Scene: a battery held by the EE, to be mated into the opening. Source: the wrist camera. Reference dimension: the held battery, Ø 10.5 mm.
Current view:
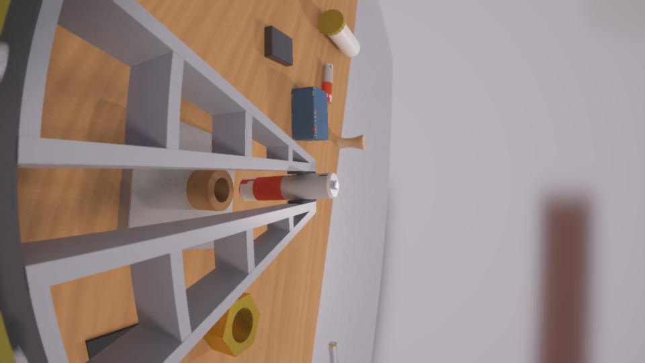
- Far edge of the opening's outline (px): (229, 190)
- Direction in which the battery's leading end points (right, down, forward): [-0.92, 0.05, 0.39]
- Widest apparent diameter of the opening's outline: 25 px
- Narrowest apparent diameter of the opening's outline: 15 px
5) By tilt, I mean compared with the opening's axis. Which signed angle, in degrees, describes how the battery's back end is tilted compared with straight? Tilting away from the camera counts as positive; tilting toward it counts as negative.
-3°
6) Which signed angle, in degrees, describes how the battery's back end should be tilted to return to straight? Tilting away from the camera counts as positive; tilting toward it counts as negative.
+3°
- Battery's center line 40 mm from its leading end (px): (325, 185)
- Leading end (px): (245, 189)
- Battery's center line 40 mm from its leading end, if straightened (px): (327, 190)
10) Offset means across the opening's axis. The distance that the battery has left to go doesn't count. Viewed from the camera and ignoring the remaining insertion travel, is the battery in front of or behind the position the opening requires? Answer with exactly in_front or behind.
behind
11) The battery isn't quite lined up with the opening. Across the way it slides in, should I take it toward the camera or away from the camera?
toward
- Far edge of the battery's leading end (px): (251, 189)
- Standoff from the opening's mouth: 7 mm
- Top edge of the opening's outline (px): (222, 177)
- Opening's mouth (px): (221, 190)
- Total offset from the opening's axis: 8 mm
